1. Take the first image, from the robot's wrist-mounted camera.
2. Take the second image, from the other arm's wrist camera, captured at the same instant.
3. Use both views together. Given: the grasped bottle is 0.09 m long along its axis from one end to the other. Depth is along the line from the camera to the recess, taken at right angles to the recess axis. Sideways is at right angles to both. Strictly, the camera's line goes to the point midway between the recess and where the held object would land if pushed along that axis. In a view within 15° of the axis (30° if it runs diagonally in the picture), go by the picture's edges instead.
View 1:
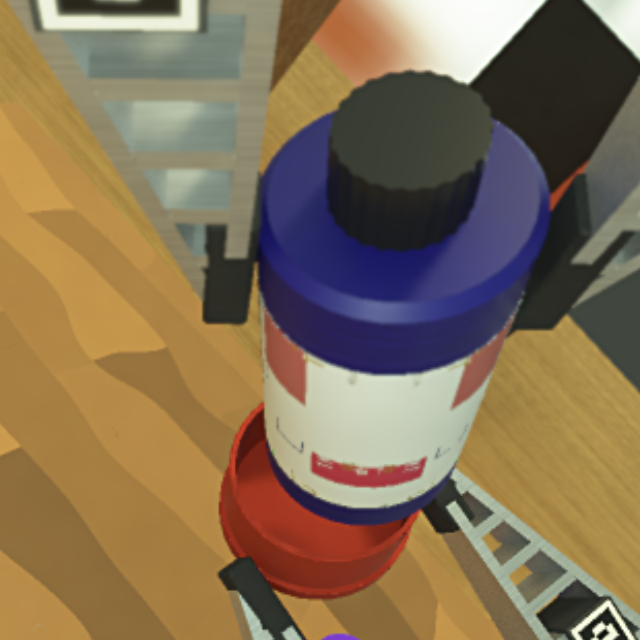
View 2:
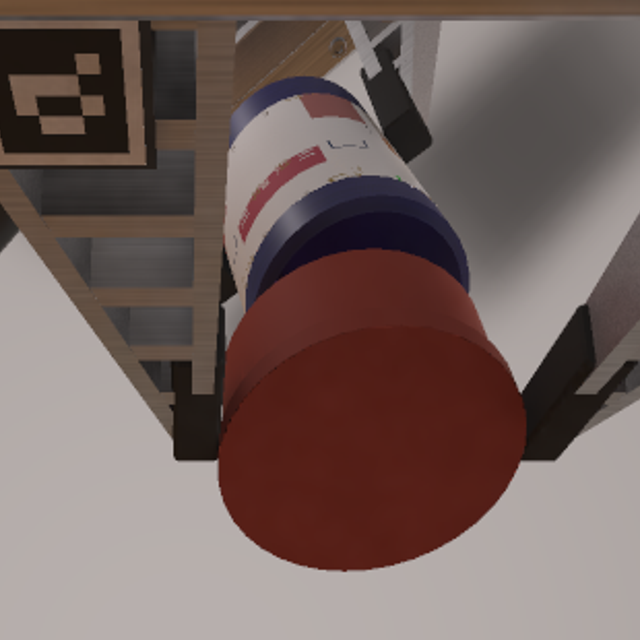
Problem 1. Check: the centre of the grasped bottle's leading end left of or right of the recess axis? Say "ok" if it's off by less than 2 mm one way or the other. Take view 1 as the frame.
right
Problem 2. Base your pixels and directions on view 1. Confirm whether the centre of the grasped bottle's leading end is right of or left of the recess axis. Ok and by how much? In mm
right, 5.0 mm
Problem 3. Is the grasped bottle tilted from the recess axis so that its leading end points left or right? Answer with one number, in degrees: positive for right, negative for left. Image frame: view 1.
+6
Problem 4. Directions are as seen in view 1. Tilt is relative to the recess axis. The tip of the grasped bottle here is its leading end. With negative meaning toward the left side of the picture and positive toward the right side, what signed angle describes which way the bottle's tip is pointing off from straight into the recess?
+6°
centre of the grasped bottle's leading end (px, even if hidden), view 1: (360,443)
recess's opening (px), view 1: (328,468)
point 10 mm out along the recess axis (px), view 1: (334,449)
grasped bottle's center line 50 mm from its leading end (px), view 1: (381,311)
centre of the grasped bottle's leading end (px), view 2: (362,317)
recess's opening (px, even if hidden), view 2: (350,376)
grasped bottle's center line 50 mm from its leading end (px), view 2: (313,217)
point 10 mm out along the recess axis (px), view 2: (343,347)
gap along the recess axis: 14.3 mm
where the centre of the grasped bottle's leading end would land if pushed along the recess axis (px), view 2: (372,359)
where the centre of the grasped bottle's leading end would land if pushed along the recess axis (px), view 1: (349,470)
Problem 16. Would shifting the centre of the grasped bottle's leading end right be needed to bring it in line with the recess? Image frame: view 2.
no
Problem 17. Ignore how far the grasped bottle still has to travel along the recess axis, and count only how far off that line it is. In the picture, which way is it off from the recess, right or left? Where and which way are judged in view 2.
right
